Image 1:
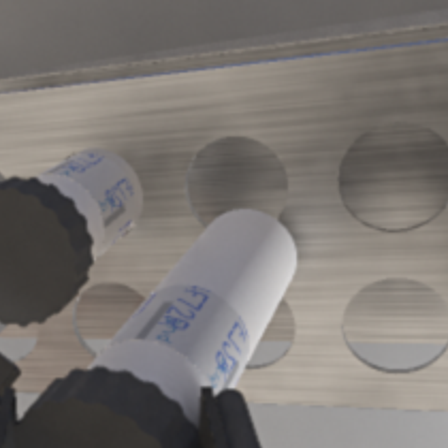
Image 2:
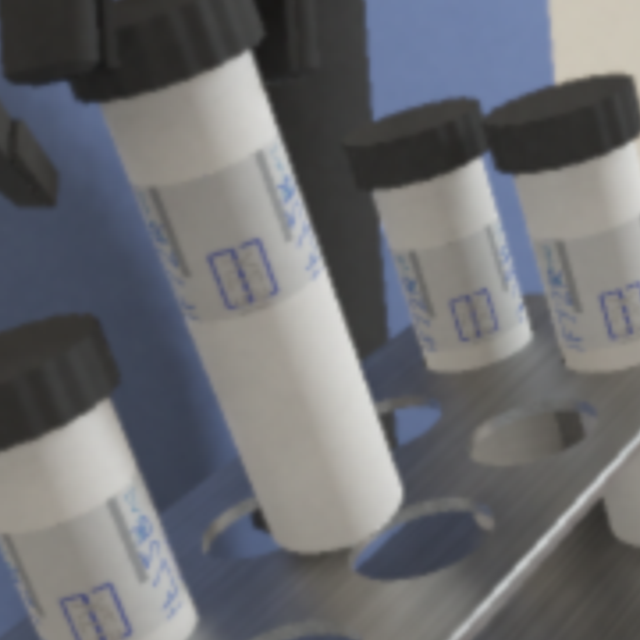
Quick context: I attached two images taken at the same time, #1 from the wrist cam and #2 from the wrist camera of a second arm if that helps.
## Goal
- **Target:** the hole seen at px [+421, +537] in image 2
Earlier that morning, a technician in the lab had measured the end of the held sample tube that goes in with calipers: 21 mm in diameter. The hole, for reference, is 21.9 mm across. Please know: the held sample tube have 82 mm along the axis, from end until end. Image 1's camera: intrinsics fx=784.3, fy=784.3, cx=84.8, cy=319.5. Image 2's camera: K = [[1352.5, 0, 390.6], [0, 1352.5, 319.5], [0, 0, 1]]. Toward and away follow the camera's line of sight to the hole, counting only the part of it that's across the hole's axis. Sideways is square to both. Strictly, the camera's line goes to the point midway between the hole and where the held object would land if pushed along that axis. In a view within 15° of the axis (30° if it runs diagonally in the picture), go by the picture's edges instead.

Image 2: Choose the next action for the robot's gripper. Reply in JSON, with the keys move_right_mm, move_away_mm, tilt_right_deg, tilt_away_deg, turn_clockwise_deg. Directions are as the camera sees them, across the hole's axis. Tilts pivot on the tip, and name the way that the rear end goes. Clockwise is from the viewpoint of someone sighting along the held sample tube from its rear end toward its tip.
{"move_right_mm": 10.5, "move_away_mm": -14.0, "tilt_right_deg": 1, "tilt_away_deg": 6, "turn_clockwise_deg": 0}
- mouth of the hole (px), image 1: (245, 325)
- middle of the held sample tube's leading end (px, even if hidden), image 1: (248, 253)
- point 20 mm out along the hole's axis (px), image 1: (228, 363)
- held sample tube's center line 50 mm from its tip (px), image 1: (172, 366)
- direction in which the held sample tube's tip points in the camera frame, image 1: [0.42, -0.44, 0.79]
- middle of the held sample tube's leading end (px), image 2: (338, 514)
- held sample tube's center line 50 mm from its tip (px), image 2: (229, 223)
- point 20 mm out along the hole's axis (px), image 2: (380, 415)
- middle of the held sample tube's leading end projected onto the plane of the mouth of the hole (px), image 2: (340, 521)
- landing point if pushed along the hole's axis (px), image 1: (249, 252)
